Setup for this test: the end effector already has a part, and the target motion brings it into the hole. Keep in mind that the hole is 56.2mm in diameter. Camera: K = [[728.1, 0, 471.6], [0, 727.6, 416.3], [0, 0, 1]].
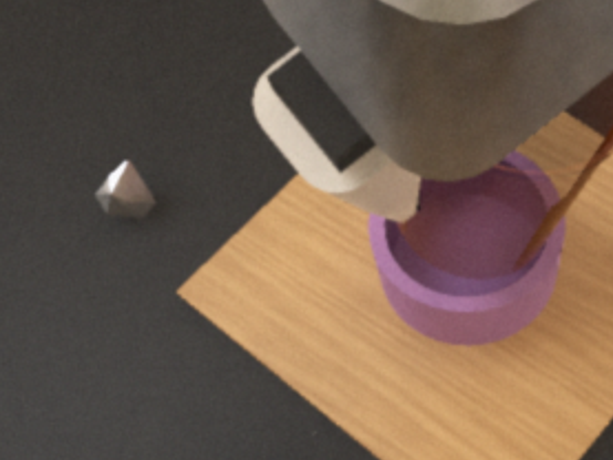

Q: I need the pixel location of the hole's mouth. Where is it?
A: [466, 222]
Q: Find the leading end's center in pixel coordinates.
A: [472, 208]
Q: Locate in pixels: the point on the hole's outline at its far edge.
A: [464, 153]
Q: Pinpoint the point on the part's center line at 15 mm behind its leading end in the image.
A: [482, 180]
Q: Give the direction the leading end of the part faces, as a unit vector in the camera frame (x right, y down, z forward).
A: [-0.20, 0.30, 0.93]
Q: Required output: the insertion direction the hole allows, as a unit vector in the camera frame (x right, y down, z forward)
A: [0.02, 0.31, 0.95]
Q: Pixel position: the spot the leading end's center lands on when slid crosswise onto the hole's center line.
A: [465, 204]
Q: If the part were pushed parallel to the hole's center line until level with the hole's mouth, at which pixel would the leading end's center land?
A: [472, 226]
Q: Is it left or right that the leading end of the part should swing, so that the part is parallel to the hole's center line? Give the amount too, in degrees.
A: right, 12°
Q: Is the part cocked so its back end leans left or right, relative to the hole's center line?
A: right
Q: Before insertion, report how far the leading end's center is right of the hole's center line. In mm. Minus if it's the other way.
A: 2.1
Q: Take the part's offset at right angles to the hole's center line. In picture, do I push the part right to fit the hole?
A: No
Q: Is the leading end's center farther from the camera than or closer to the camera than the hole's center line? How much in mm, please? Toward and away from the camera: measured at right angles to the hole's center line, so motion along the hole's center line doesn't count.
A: closer, 1.7 mm
